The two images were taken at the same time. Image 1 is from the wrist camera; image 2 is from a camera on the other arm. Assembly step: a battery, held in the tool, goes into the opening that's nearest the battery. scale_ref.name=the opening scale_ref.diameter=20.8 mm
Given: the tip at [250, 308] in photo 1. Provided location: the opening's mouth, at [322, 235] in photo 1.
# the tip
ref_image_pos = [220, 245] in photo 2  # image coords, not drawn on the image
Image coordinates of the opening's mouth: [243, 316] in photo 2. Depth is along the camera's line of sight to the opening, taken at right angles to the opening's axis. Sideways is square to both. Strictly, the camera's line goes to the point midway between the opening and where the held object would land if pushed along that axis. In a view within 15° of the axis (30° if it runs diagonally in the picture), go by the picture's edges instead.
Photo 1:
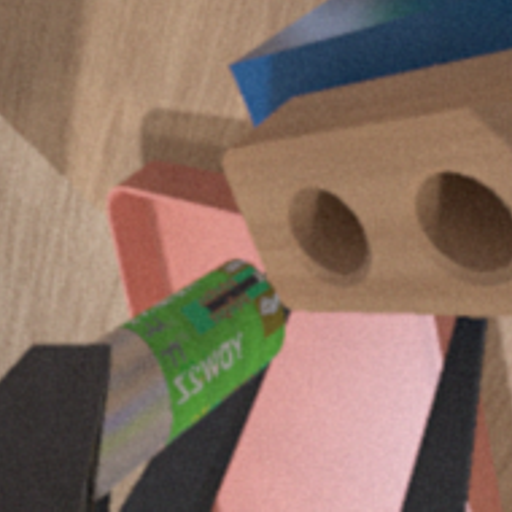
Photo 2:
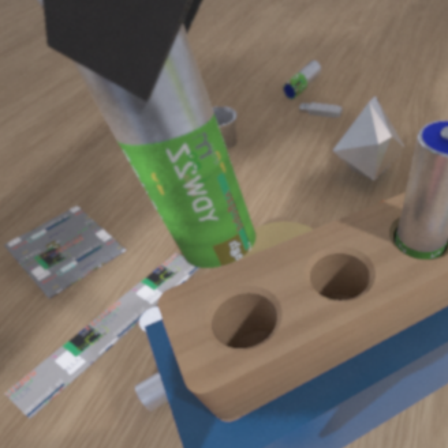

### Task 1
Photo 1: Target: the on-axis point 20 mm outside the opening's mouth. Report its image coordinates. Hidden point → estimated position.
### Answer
[273, 292]
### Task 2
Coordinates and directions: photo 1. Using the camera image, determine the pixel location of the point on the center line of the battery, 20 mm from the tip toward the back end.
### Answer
[173, 361]
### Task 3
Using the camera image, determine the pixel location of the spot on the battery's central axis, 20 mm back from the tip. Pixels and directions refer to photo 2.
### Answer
[185, 167]
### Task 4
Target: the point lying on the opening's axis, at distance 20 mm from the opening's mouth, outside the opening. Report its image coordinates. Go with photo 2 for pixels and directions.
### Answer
[226, 277]
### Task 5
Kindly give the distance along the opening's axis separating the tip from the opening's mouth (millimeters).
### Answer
28.7
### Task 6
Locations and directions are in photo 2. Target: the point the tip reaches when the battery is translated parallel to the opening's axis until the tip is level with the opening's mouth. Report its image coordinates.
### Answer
[245, 307]
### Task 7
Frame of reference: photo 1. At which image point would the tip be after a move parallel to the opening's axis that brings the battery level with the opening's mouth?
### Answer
[323, 223]
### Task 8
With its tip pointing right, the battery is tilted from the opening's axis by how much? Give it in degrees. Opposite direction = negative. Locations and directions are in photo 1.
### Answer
11
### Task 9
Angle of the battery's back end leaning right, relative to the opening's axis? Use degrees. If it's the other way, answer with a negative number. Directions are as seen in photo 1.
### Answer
-11
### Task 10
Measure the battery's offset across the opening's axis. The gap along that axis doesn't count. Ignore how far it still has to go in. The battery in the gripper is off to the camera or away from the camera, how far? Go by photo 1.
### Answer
To the camera, 2.9 mm.
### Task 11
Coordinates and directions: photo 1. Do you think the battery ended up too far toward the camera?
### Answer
Yes
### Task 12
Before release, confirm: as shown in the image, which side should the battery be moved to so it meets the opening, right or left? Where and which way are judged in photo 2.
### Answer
Left
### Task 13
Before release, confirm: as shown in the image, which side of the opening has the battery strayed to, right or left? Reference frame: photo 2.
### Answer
Right
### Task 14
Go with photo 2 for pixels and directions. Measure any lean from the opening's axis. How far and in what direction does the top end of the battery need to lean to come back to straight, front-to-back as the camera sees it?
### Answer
11° toward the camera
